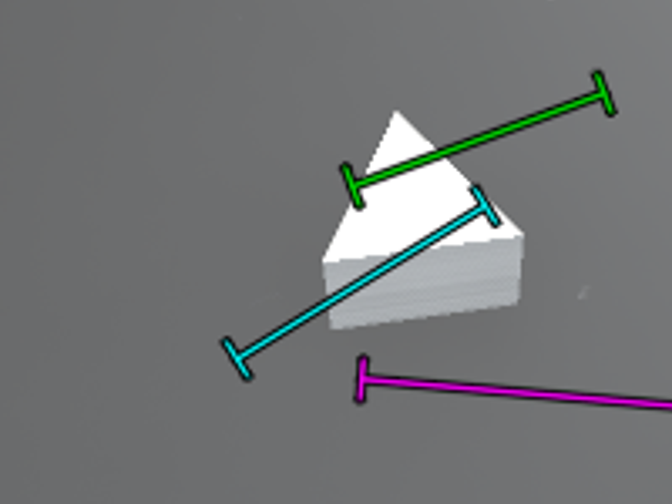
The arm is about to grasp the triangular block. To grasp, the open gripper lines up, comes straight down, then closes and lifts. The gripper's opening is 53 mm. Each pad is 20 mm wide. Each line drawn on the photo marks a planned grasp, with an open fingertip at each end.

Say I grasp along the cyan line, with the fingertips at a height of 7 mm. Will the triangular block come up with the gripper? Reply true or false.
true
